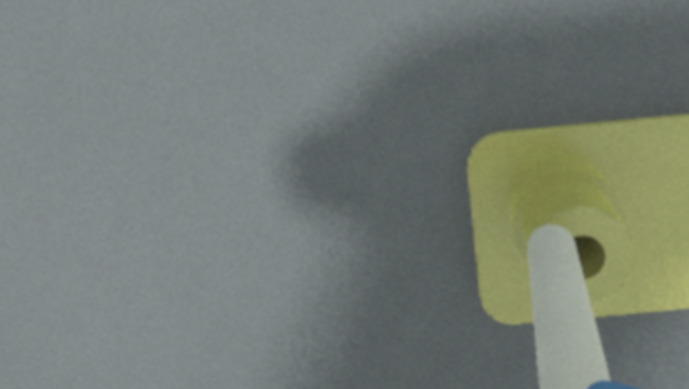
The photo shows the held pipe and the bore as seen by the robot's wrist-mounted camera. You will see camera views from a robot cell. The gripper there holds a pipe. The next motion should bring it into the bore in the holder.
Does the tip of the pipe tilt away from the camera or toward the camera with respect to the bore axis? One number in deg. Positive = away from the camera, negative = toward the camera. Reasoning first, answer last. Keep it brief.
Tip at [551, 247]
30 mm back along its center line: [564, 324]
If it were straight, that would be at [573, 321]
The difference has a component of 0.2 px toward the camera
At about 6.71 px/mm, that's 0.2 / 6.71 = 0.0 mm
Its back end leans asin(0.0 / 30) = 0° that way
Final answer: 0

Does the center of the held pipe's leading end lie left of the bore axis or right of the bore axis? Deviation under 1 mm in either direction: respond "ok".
left

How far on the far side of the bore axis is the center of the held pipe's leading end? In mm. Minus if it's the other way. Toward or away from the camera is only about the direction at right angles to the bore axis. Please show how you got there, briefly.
Tip at [551, 247], bore at [582, 257]
Gap along the axis ≈ 5.2 mm
Pushed straight in, it lands at [548, 237]
Its miss has a component of 30.1 px toward the camera
Scale that way ≈ 5.19 px/mm
Offset = 30.1 / 5.19 = 5.8 mm
Final answer: -5.8
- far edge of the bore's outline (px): [589, 278]
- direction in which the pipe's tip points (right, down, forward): [0.03, -0.27, 0.96]
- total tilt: 3°
